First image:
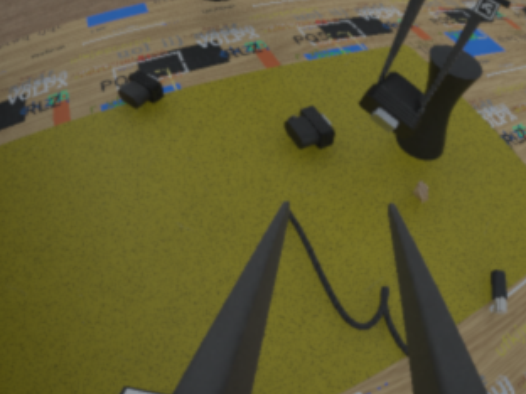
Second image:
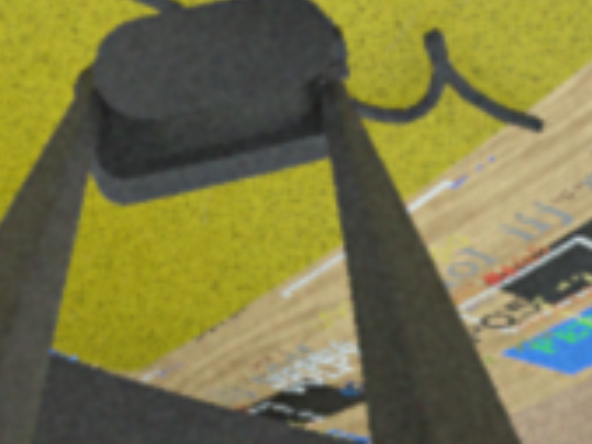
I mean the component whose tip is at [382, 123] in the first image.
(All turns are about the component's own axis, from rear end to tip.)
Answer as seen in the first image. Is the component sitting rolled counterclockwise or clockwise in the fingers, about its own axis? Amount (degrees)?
clockwise, 15°
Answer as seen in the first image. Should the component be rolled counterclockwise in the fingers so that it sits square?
yes
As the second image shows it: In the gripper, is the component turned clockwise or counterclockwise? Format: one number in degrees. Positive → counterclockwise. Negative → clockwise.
15
